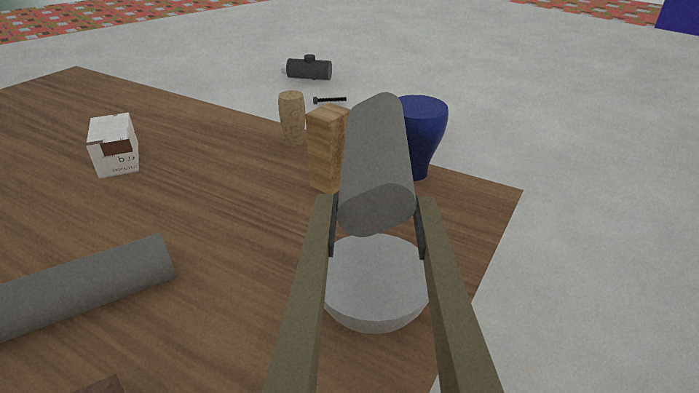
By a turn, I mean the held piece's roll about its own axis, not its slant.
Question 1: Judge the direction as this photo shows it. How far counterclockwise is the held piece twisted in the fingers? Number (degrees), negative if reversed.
+29
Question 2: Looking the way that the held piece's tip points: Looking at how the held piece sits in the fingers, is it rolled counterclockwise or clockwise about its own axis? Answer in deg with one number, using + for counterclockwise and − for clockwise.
+29
